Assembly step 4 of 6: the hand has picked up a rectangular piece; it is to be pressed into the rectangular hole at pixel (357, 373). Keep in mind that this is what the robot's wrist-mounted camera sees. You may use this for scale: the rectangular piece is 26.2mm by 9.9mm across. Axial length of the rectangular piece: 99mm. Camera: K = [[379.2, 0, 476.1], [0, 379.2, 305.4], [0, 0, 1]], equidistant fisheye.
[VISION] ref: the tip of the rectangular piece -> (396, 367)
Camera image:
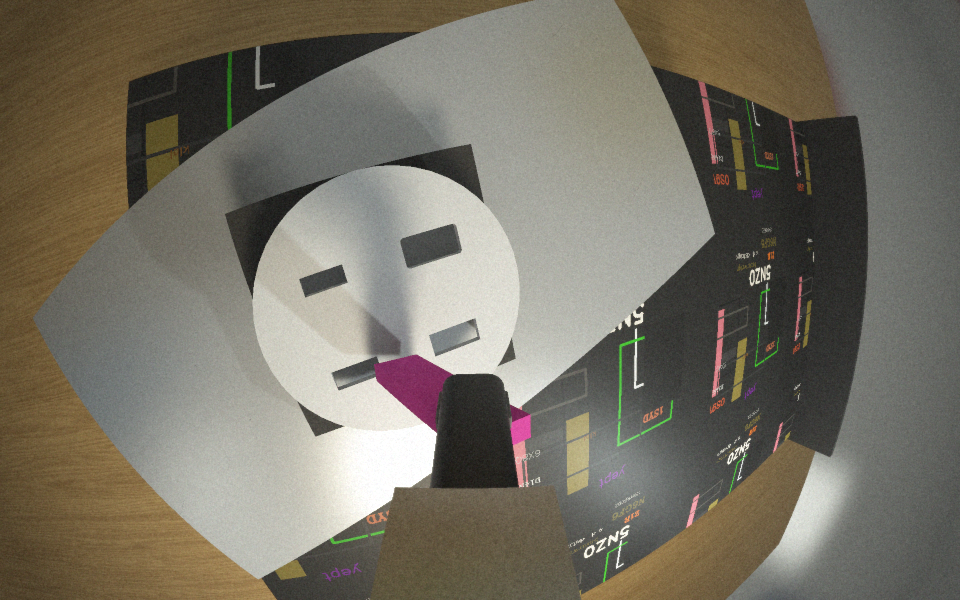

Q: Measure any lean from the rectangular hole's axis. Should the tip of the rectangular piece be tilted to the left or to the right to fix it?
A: The tip should be tilted to the right.
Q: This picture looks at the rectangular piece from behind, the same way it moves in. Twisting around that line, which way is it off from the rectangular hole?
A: Clockwise.
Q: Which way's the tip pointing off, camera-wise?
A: Away from the camera.
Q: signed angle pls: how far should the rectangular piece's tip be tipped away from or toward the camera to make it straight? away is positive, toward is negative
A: -4°
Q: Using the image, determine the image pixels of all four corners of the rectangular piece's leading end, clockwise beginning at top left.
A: (374, 364), (416, 354), (418, 370), (376, 380)
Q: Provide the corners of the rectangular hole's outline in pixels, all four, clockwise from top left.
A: (330, 372), (376, 356), (383, 374), (338, 390)
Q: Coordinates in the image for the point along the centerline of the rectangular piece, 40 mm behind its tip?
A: (427, 389)
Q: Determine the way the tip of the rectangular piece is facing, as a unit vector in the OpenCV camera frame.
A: [-0.55, -0.12, 0.82]
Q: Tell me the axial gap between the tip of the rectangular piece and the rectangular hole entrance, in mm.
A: 9.1 mm
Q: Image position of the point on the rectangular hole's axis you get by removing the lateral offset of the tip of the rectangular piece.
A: (358, 380)
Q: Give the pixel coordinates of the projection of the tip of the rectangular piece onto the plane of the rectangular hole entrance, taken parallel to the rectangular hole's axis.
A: (393, 361)
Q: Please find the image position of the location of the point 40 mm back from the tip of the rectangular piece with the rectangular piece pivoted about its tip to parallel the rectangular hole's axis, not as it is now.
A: (413, 400)
